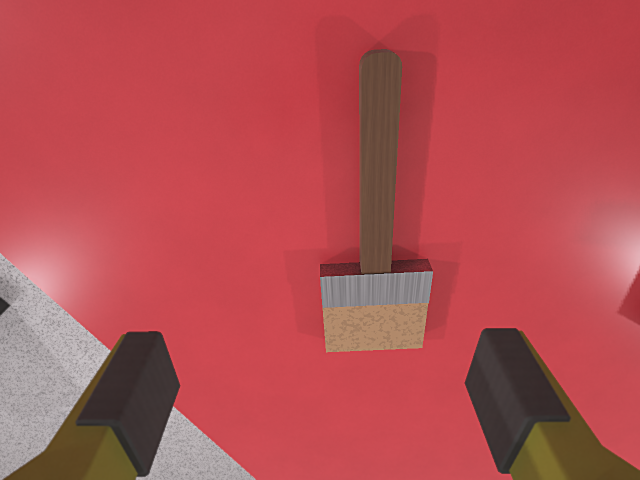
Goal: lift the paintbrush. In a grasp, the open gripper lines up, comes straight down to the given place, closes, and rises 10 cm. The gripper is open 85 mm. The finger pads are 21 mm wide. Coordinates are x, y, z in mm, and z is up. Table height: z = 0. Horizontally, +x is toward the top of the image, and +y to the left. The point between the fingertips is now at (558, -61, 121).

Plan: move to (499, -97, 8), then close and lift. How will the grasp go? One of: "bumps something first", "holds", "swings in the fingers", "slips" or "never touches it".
holds

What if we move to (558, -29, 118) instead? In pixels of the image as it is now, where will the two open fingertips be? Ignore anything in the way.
(66, 350) and (357, 347)

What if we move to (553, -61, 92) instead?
(202, 302) and (440, 299)

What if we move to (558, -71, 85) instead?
(231, 277) and (463, 275)
